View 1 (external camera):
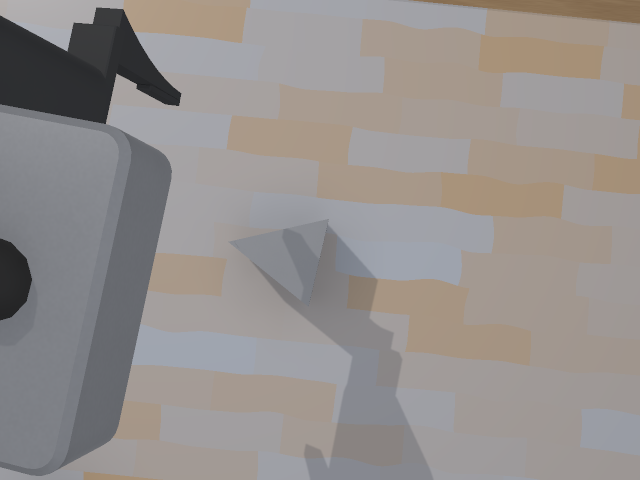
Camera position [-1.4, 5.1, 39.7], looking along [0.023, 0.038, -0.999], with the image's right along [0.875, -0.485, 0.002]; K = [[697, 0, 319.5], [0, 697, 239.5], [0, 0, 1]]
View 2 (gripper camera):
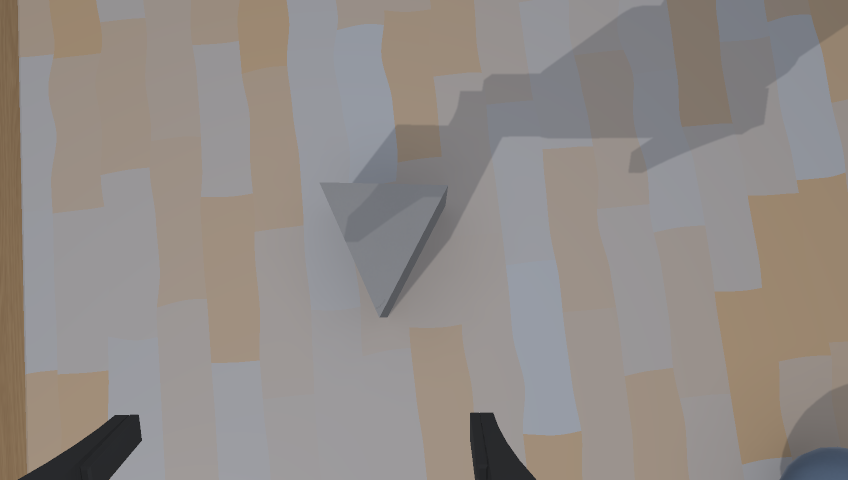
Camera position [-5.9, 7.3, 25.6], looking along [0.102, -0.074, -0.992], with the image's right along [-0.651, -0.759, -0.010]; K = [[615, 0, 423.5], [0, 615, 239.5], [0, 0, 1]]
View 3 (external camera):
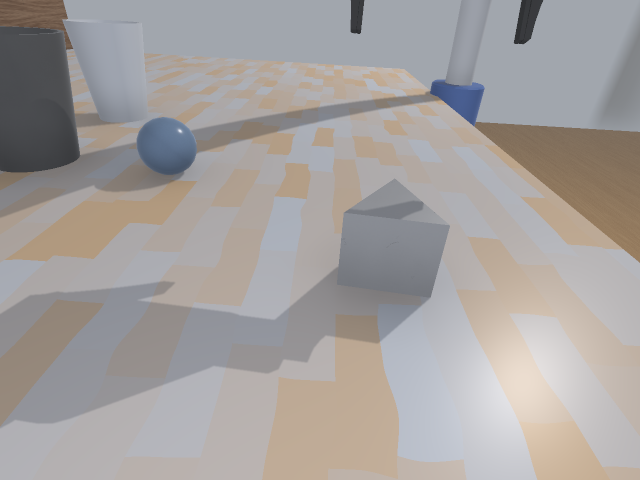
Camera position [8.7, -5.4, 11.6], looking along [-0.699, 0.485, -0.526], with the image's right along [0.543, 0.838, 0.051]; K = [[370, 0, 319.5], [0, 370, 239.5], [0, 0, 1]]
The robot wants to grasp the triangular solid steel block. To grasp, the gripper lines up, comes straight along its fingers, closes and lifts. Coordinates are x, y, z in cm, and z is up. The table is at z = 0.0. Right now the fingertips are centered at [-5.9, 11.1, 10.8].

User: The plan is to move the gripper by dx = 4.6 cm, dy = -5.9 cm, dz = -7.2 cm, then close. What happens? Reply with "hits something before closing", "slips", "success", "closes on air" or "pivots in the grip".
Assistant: success

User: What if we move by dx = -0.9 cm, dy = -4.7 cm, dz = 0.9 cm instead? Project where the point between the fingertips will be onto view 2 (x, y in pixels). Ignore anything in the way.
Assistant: [485, 322]

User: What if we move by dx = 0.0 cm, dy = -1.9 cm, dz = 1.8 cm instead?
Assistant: [357, 380]

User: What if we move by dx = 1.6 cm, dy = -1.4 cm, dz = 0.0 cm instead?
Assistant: [306, 334]

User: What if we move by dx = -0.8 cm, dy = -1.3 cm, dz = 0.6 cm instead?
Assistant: [366, 418]

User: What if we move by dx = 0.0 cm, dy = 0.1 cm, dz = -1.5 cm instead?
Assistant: [314, 417]

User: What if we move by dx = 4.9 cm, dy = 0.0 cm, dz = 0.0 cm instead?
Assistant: [176, 266]
